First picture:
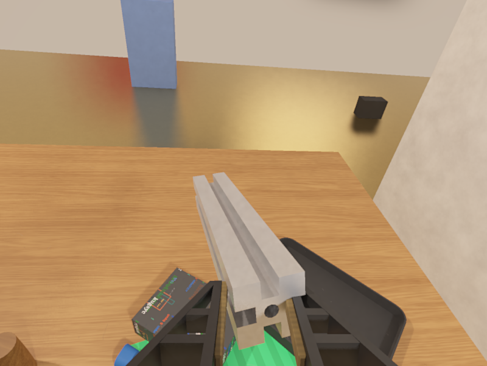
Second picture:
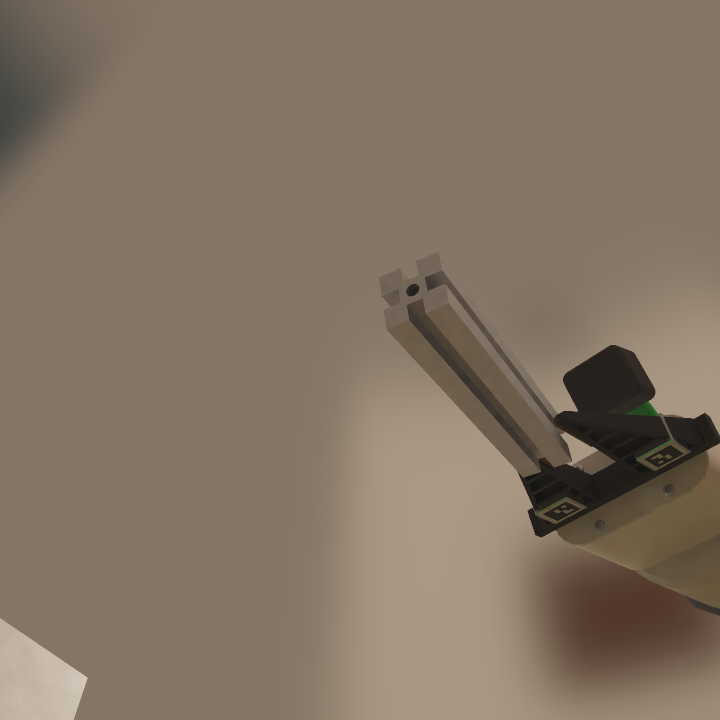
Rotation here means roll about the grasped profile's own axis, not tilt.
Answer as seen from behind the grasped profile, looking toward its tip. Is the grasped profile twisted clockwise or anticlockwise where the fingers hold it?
anticlockwise
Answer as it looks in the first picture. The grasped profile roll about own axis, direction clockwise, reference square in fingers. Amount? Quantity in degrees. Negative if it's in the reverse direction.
-5
